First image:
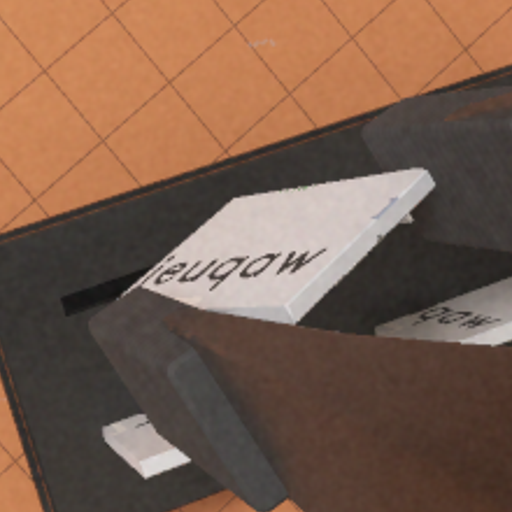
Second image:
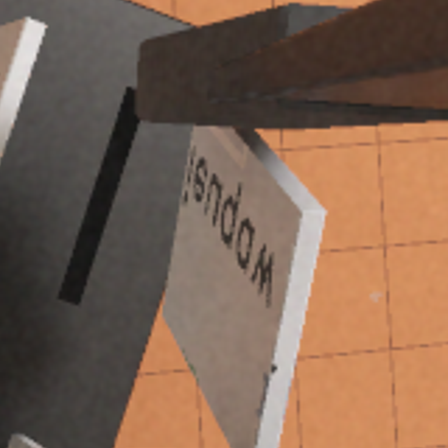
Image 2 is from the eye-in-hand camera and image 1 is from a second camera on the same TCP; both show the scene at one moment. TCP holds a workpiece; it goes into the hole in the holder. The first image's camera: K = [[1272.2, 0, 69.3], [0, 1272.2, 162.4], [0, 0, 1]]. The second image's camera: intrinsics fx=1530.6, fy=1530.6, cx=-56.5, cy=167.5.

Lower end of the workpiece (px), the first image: (173, 261)
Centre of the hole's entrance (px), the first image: (150, 277)
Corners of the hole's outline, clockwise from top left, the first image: (59, 297), (233, 237), (239, 256), (66, 317)
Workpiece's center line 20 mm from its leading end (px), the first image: (285, 249)
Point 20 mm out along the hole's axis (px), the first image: (195, 289)
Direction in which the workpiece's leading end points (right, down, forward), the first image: [-0.51, 0.13, 0.85]
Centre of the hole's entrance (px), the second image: (103, 195)
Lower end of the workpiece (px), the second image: (189, 204)
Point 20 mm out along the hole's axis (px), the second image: (167, 200)
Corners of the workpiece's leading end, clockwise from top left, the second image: (199, 88), (220, 90), (181, 314), (161, 313)
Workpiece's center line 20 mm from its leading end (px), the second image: (244, 288)
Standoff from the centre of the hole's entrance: 16.8 mm
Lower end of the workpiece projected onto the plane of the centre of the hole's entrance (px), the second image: (133, 200)
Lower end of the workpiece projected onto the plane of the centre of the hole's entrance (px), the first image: (138, 253)

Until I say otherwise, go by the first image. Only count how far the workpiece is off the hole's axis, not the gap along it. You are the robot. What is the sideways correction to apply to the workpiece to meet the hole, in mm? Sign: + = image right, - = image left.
+1.7 mm

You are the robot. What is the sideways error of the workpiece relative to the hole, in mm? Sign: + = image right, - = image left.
-1.7 mm

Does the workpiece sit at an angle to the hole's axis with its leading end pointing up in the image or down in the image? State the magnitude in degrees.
7° down

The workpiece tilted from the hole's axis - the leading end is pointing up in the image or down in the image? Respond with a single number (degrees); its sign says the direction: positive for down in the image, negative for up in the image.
7

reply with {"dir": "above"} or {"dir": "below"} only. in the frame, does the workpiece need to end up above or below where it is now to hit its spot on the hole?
{"dir": "below"}

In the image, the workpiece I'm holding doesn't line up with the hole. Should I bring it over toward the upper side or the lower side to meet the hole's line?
lower

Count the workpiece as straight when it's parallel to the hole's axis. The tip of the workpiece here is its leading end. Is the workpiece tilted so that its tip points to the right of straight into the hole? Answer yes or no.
no

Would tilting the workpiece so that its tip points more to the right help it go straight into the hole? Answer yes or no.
yes

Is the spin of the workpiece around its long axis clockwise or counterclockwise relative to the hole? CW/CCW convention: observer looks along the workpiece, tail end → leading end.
Counterclockwise

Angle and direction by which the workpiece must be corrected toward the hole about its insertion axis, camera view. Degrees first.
16° clockwise

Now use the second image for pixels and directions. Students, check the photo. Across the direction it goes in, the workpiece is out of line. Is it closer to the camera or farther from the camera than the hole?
Farther

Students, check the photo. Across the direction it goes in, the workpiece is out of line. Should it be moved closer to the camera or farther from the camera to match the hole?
Closer
